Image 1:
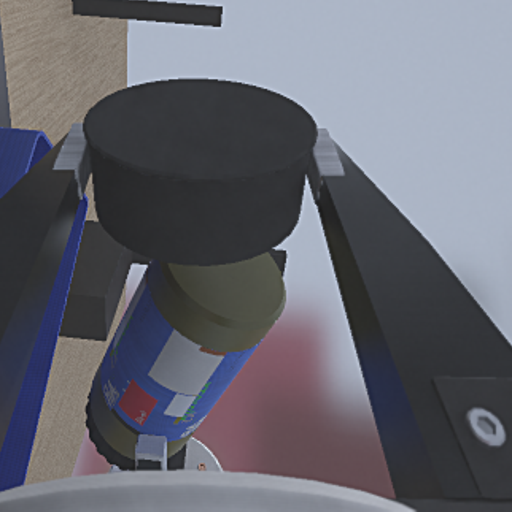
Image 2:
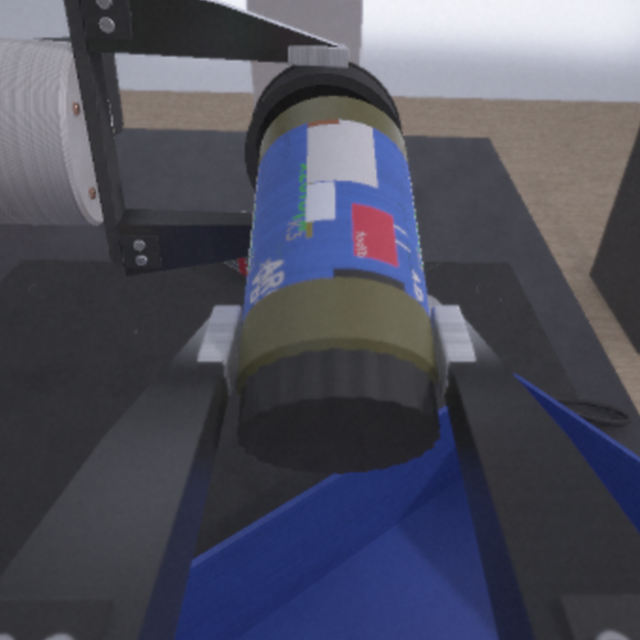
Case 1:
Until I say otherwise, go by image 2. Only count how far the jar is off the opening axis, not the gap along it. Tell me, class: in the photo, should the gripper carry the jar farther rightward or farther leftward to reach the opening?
It should carry it farther leftward.

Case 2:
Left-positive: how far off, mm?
-3.2 mm

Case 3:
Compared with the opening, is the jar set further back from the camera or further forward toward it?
Further forward

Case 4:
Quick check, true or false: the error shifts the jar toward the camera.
True

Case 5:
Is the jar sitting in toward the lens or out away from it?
in

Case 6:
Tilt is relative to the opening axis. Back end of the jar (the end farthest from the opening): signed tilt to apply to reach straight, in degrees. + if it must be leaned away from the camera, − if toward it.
-21°

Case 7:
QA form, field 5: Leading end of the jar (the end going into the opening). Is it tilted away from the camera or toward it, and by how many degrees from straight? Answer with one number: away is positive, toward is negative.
-21°

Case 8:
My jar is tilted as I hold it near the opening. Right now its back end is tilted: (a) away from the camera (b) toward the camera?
a

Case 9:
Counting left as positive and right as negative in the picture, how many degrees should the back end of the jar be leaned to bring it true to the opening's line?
2°

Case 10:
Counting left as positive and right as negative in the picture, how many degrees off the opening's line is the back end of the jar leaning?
-2°
